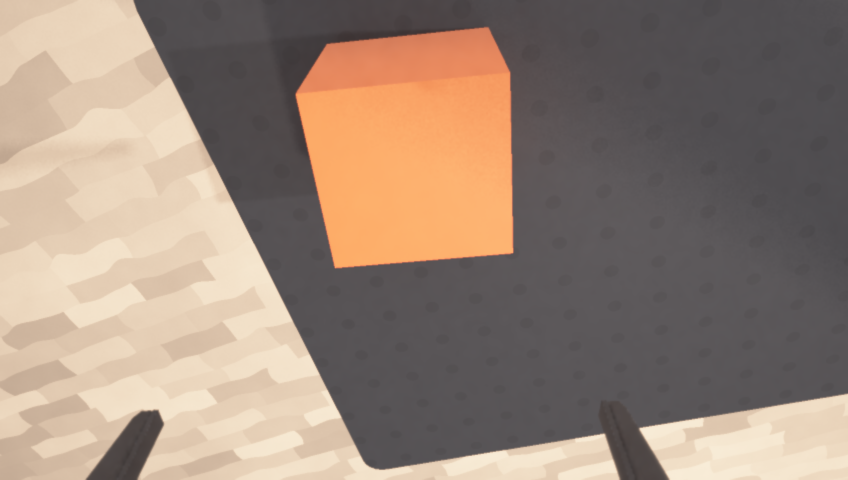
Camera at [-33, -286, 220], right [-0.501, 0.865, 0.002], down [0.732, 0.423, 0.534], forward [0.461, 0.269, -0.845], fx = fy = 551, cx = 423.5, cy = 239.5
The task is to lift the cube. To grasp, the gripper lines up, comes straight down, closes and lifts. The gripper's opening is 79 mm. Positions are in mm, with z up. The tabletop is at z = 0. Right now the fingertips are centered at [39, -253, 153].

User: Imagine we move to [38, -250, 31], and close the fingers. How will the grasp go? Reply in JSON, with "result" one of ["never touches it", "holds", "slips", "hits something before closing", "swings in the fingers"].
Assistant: {"result": "holds"}

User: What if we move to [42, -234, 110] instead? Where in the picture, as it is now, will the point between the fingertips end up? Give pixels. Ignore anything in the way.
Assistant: [450, 309]

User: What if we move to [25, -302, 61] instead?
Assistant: [272, 66]

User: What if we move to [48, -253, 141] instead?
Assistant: [363, 391]

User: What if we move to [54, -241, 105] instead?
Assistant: [406, 318]

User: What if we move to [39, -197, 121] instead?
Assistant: [581, 385]
